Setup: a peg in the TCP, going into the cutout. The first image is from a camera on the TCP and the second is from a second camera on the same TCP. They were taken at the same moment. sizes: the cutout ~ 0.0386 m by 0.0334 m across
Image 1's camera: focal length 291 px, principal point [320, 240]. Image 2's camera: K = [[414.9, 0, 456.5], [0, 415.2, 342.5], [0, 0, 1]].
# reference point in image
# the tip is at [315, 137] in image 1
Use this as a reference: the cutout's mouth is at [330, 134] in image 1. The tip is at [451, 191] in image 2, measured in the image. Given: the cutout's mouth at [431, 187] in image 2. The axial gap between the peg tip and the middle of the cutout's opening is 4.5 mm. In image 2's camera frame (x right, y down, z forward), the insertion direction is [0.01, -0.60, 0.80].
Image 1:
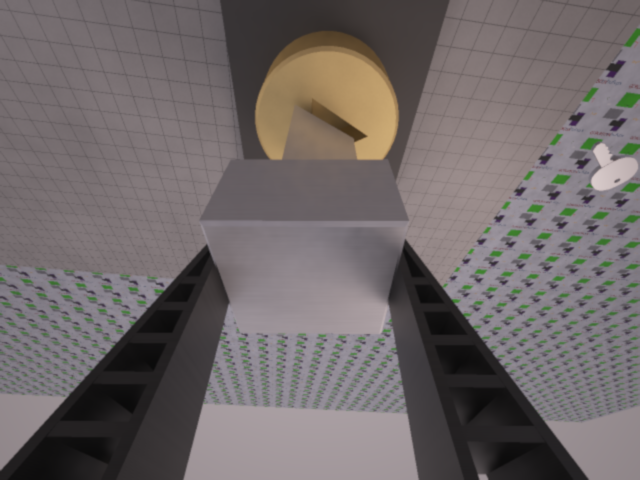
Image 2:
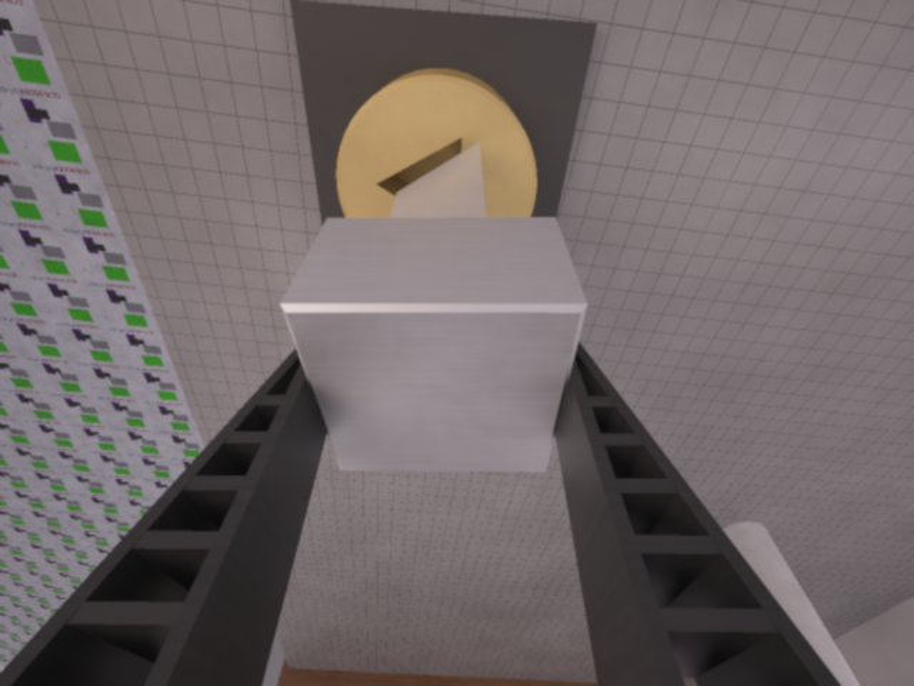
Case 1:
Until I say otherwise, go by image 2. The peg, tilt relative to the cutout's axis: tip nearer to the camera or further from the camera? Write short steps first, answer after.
Tip at [451, 191]
50 mm back along its center line: [447, 256]
If it were straight, that would be at [447, 243]
The difference has a component of 12.9 px further from the camera
At about 3.1 px/mm, that's 12.9 / 3.1 = 4.2 mm
Its rear end leans asin(4.2 / 50) = 5° that way, so its tip points nearer to the camera
Answer: Nearer

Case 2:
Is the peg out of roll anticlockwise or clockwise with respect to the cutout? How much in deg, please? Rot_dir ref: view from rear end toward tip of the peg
Anticlockwise, 4 degrees
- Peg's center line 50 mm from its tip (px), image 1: [313, 184]
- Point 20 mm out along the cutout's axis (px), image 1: [330, 152]
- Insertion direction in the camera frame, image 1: [0.02, -0.73, 0.68]
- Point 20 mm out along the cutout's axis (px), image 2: [428, 204]
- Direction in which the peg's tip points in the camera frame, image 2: [0.01, -0.67, 0.74]
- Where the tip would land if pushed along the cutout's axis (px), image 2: [451, 187]
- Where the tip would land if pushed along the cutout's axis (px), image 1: [316, 134]
